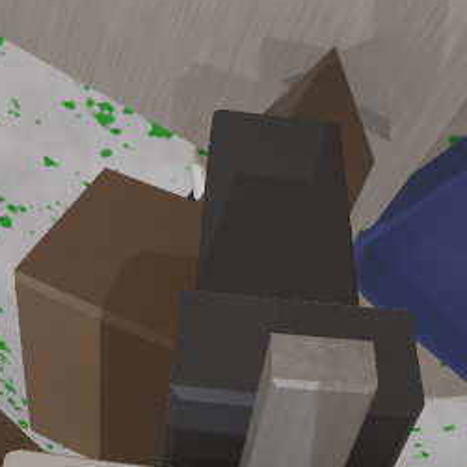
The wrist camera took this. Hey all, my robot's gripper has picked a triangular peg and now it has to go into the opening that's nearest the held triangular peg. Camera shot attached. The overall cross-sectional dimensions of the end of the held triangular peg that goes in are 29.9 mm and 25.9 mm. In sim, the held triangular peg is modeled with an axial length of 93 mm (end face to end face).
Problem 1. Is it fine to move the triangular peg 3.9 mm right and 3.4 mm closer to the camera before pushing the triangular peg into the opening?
No. Tilt the triangular peg's back end 3° right and 2° farther from the camera, pivoting on its tip. Turn it 15° clockwise, as seen from its back end. Then make that move, and guide it straight in.
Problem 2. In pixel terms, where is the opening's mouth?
(351, 86)
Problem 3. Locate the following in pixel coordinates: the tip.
(322, 108)
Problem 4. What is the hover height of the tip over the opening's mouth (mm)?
8.1 mm
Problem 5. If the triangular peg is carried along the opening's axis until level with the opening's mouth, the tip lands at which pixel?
(331, 90)
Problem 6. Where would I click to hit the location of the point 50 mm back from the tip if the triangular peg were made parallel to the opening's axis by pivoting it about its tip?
(250, 257)
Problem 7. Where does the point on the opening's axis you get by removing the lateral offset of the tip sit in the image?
(342, 105)
